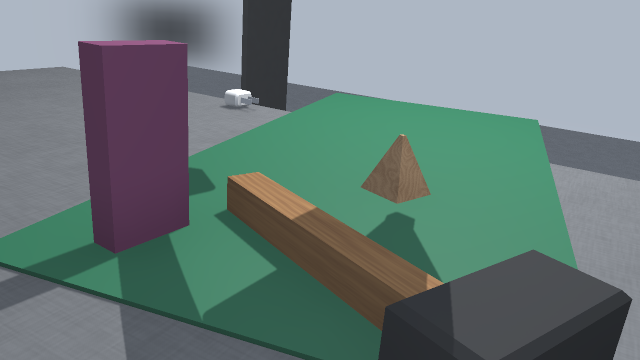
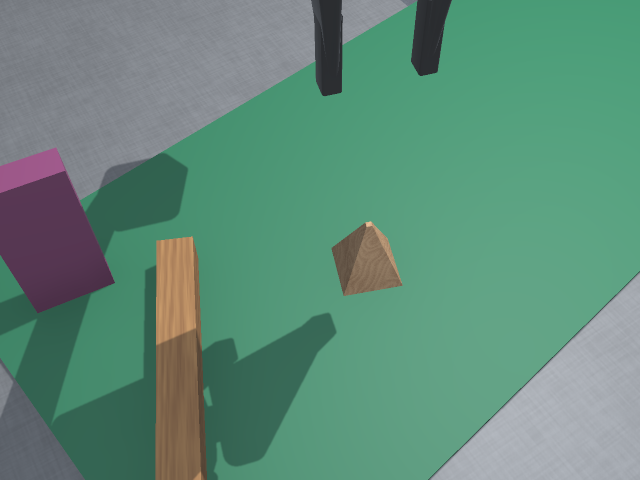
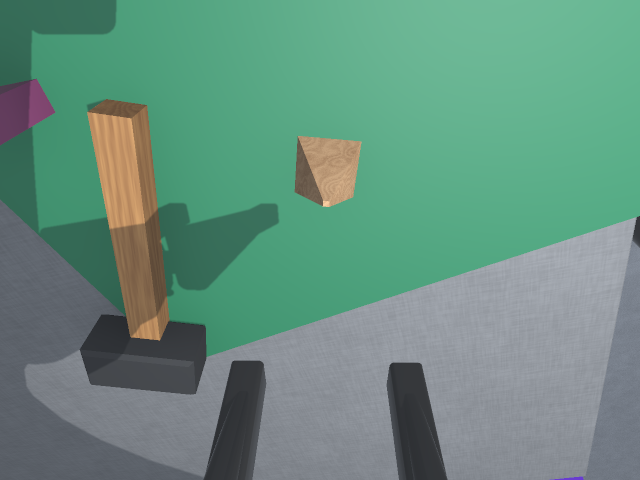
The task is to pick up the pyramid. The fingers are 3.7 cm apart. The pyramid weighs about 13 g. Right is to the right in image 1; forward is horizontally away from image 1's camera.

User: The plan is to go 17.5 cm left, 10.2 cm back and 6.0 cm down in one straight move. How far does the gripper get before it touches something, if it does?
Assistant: About 16.5 cm
